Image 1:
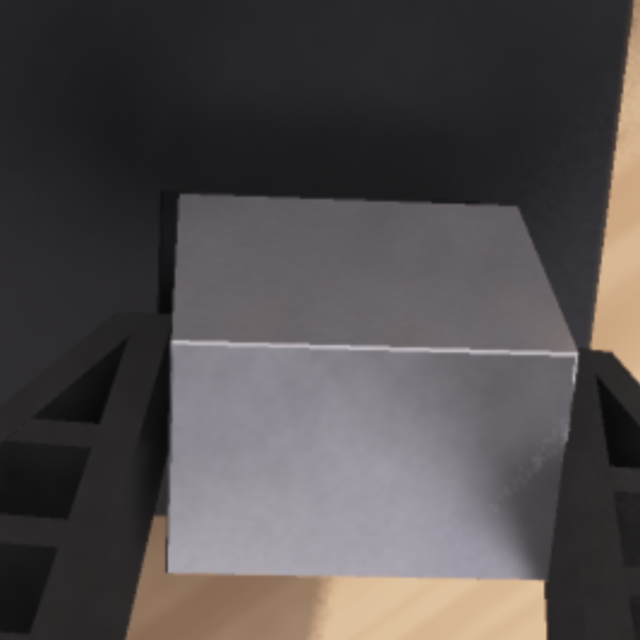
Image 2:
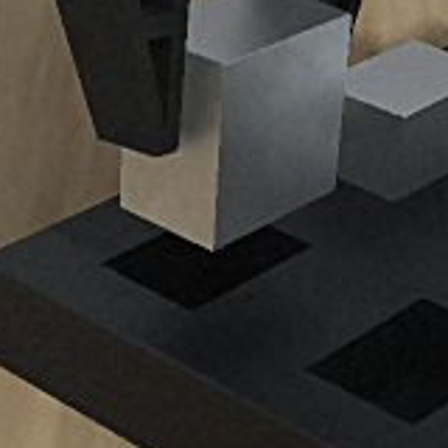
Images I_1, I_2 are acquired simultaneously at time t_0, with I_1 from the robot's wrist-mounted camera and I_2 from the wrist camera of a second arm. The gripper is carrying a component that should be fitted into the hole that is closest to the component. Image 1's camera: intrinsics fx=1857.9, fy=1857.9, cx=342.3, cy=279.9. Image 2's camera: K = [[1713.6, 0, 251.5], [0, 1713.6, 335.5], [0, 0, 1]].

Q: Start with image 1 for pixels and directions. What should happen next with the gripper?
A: Shift the component 2.3 mm to the left and 4.5 mm away from the viewer. Then push it straight in.
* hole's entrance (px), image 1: (315, 294)
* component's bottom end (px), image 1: (342, 301)
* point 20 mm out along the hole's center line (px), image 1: (327, 390)
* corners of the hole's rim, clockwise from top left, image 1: (160, 190), (480, 201), (462, 392), (155, 384)
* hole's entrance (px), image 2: (208, 254)
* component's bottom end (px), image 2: (229, 198)
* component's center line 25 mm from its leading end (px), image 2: (238, 46)
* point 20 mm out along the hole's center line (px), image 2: (214, 141)
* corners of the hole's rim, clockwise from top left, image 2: (99, 263), (223, 203), (313, 245), (191, 311)
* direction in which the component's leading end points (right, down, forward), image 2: [-0.06, 0.84, 0.53]
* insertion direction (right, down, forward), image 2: [-0.06, 0.84, 0.53]
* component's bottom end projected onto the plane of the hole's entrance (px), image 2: (224, 269)
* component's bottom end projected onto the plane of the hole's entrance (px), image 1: (334, 246)
